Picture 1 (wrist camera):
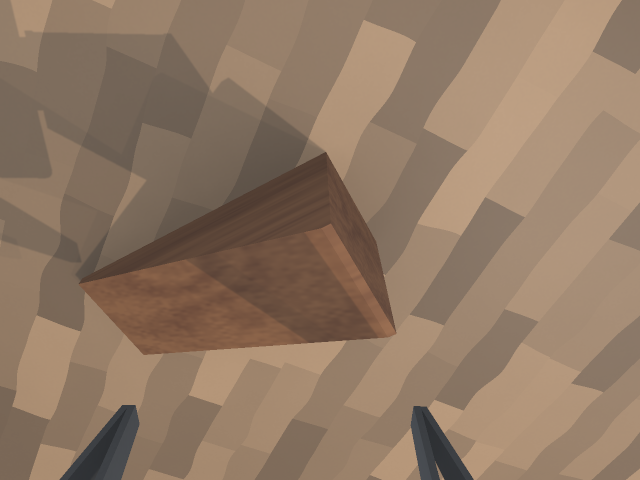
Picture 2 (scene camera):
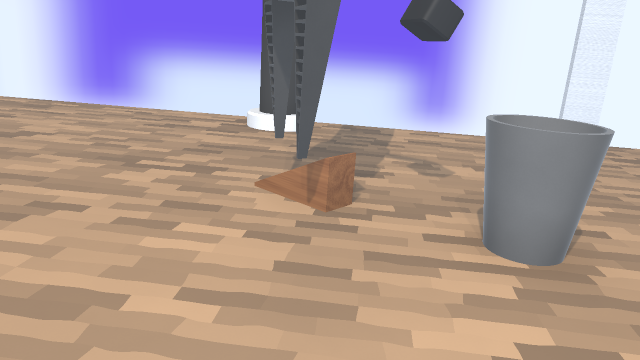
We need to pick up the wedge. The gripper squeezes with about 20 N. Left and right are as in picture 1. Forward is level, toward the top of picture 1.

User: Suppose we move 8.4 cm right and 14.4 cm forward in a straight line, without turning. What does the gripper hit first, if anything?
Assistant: The cup
